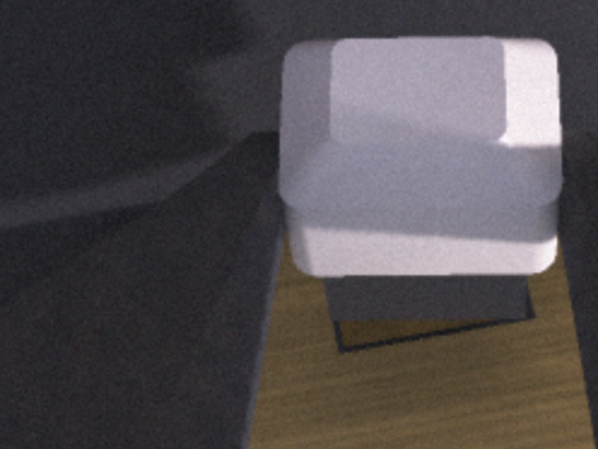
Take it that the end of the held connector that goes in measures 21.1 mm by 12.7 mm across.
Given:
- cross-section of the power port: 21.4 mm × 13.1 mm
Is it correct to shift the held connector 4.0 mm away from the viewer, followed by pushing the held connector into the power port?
Not yet. Swing the held connector's tail end 5 degrees away from the viewer, pivoting on its tip. Turn it 11 degrees anticlockwise, as seen from its tail end. Then make that move, and guide it straight in.
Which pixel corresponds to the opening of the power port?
(425, 281)
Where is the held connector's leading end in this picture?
(427, 266)
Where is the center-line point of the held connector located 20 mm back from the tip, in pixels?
(423, 184)
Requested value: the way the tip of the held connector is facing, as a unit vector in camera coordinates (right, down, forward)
[0.02, 0.51, 0.86]
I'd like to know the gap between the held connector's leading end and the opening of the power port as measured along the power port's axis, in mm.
10.7
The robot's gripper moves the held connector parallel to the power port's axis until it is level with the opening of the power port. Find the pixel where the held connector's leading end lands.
(428, 312)
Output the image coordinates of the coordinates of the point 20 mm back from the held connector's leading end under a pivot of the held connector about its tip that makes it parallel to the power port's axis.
(425, 169)
